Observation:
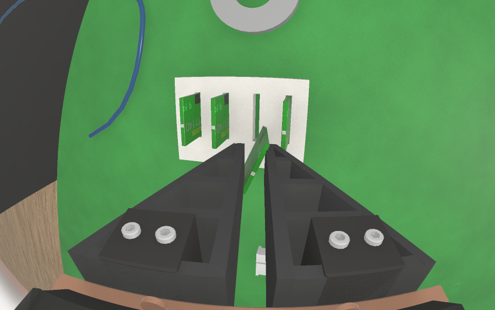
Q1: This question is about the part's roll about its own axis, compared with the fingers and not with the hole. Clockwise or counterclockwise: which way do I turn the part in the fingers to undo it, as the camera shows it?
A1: counterclockwise
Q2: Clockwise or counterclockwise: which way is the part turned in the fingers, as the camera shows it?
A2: clockwise
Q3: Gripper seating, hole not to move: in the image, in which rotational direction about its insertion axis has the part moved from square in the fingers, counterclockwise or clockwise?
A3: Clockwise
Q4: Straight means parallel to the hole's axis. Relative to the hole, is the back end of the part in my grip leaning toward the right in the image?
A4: Yes
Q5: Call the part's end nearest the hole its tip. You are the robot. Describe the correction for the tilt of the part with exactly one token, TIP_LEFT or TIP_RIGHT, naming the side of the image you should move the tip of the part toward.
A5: TIP_RIGHT
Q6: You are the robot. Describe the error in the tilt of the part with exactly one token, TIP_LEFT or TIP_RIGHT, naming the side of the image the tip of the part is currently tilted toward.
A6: TIP_LEFT
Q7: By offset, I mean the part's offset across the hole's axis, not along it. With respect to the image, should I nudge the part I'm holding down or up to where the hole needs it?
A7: up
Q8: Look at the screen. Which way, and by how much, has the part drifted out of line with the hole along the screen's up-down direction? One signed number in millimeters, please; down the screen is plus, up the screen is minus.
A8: +15.0 mm
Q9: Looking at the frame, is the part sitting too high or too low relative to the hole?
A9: Too low
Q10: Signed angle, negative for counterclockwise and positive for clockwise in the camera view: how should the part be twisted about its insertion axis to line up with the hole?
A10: -23°
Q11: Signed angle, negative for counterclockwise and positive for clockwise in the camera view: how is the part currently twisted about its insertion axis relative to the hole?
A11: 23°
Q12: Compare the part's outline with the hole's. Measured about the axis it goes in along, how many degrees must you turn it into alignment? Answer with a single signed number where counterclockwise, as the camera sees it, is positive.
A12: +23 degrees
